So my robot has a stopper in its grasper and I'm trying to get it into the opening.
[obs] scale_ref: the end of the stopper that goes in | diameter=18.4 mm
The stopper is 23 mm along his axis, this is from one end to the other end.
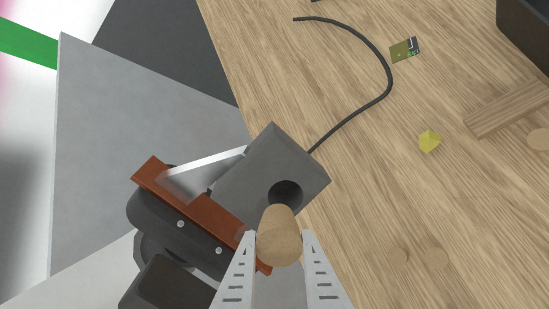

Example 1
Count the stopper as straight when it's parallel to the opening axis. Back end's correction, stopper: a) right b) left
a
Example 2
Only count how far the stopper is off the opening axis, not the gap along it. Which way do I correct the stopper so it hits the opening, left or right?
right
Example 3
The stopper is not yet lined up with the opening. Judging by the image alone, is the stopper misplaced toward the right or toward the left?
Toward the left
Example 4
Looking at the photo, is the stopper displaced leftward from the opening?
Yes
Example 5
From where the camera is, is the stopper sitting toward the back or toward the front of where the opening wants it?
back
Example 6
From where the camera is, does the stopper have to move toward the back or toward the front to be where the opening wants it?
front
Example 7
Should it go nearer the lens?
Yes
